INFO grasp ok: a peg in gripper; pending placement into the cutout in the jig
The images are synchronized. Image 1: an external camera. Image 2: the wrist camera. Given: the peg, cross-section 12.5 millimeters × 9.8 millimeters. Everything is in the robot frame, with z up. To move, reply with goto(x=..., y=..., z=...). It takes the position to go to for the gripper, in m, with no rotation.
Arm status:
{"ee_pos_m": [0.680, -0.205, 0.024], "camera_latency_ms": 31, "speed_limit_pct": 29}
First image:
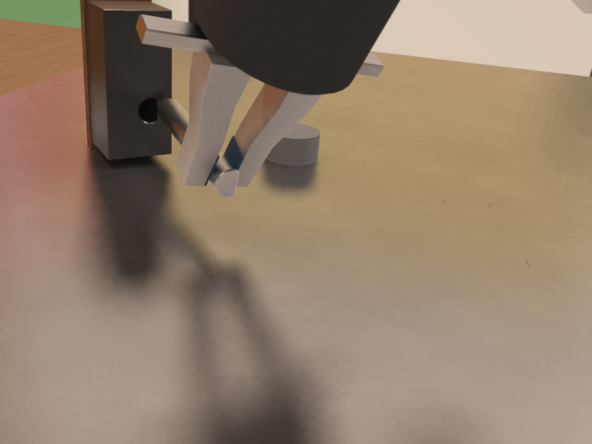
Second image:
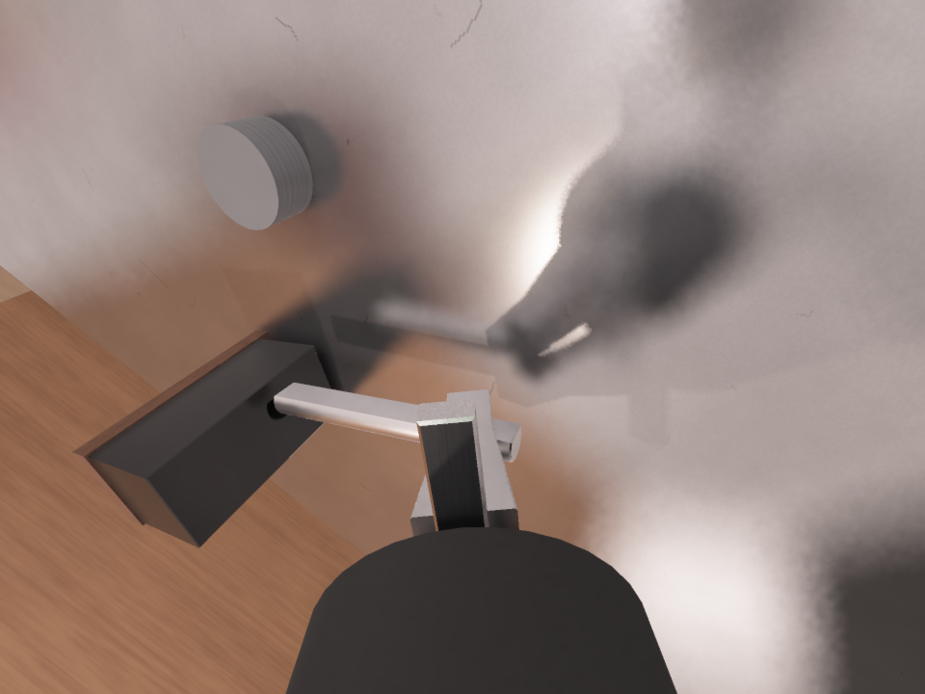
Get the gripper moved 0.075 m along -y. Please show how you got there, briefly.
Now at [0.680, -0.205, 0.024]
Move by [0.000, -0.075, 0.000]
x: 0.680 + 0.000 = 0.680
y: -0.205 - 0.075 = -0.280
z: 0.024 + 0.000 = 0.024
=> goto(x=0.680, y=-0.280, z=0.024)
